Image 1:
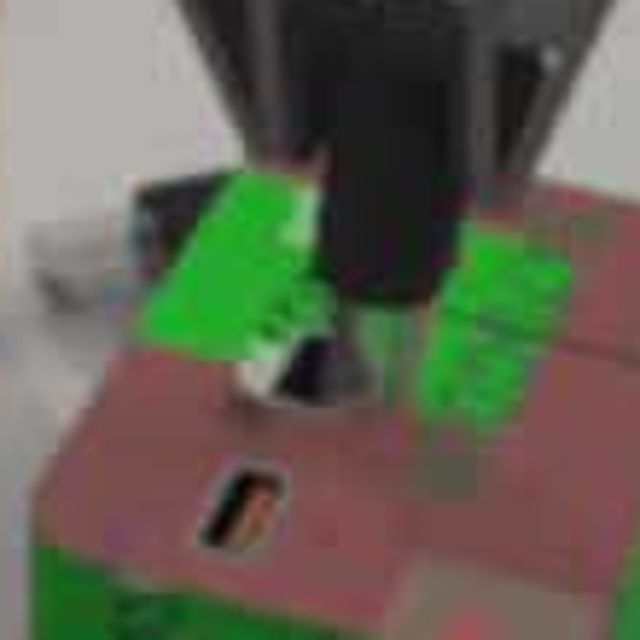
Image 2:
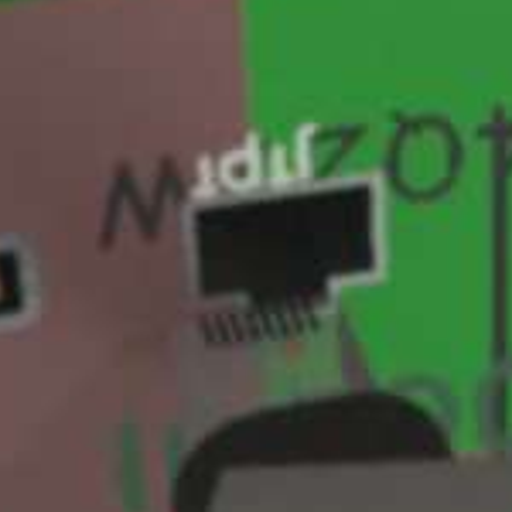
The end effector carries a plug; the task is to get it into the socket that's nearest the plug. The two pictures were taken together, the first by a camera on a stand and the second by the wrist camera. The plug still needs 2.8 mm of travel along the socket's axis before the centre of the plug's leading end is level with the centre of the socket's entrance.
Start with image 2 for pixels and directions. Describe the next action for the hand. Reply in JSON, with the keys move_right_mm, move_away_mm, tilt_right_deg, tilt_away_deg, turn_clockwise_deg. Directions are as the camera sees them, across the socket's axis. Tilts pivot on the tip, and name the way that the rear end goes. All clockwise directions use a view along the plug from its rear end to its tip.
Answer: {"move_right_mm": 4.5, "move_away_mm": -5.1, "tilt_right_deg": -1, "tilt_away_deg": -2, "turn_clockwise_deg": 0}
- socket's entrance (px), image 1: [319, 370]
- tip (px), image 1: [367, 381]
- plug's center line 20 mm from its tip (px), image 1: [390, 222]
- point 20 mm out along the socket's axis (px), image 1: [332, 216]
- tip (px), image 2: [253, 345]
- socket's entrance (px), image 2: [285, 240]
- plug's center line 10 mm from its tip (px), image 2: [289, 434]
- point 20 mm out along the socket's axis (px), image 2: [354, 409]
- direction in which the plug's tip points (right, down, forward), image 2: [-0.26, -0.52, 0.81]
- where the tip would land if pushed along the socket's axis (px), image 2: [245, 322]
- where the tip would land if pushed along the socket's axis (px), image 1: [365, 402]
